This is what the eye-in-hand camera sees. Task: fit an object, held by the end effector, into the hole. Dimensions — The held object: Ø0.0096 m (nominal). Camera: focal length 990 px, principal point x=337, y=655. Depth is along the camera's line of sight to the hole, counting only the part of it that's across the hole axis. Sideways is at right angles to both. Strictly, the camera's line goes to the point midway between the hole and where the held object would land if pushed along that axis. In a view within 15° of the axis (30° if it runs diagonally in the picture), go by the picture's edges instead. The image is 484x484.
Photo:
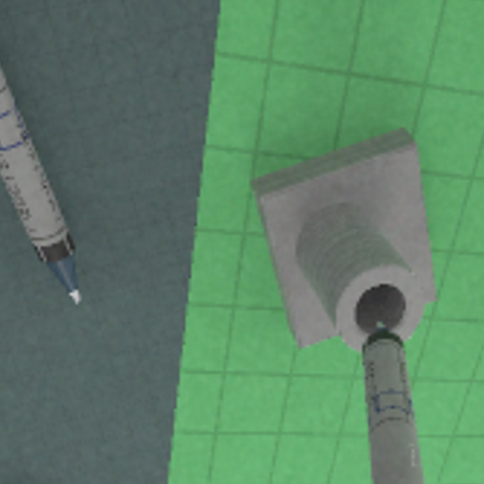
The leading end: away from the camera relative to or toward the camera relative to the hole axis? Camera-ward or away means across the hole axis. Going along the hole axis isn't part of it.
Toward
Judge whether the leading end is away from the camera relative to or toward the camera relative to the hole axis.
Toward
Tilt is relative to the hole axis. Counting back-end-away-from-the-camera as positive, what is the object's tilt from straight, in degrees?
-13.3 degrees
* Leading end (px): x=380, y=325
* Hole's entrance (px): x=381, y=311
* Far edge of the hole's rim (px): x=393, y=330
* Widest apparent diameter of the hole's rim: 56 px
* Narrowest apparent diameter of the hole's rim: 46 px
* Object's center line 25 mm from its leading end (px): x=385, y=374
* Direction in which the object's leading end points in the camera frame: [-0.02, -0.67, 0.74]
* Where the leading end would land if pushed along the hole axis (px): x=365, y=302
